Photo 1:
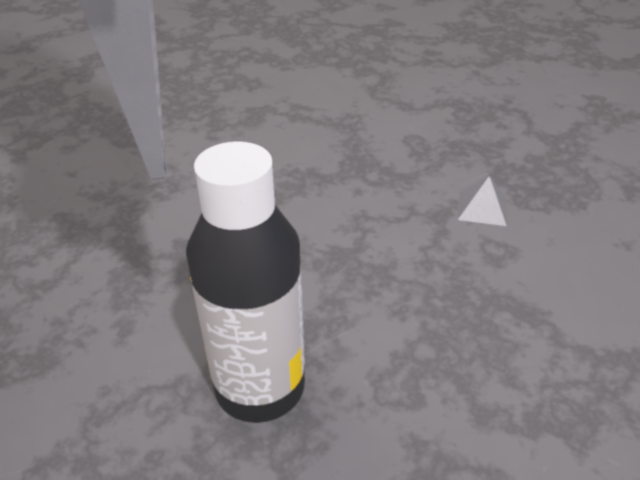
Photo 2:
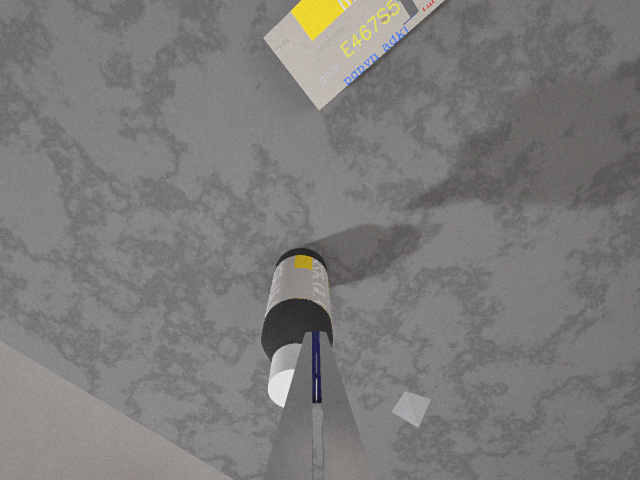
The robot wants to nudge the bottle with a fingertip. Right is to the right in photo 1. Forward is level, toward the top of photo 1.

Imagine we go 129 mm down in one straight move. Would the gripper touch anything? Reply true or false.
true
